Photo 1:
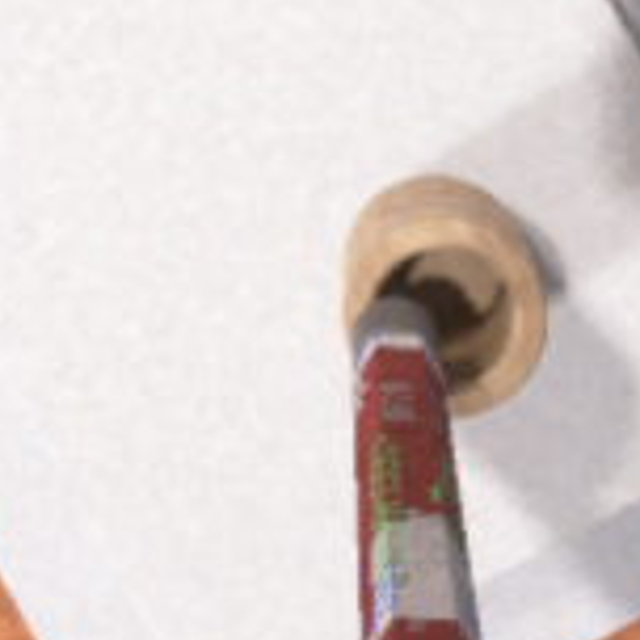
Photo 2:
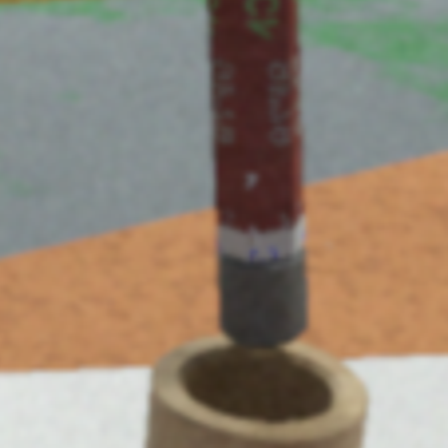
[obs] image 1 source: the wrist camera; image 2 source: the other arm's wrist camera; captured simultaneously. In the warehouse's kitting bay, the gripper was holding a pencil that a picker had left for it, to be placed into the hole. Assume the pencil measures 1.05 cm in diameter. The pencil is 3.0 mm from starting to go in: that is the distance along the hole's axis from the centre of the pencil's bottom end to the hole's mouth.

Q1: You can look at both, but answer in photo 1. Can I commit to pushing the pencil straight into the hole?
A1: No. Swing the pencil's back end 7 degrees up in the image, pivoting on its leading end. Shift the pencil 6.2 mm right. Then guide it straight in.
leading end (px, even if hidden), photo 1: [393, 335]
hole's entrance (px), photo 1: [444, 319]
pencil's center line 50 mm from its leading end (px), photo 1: [412, 542]
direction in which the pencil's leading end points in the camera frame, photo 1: [0.07, -0.18, 0.98]
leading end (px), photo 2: [264, 333]
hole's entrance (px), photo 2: [260, 382]
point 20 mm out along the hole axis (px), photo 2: [278, 216]
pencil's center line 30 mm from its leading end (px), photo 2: [256, 83]
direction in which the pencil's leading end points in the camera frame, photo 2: [0.03, 0.97, 0.25]
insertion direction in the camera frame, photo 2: [-0.10, 0.96, 0.27]
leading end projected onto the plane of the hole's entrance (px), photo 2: [261, 357]
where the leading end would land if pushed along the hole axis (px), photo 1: [393, 328]
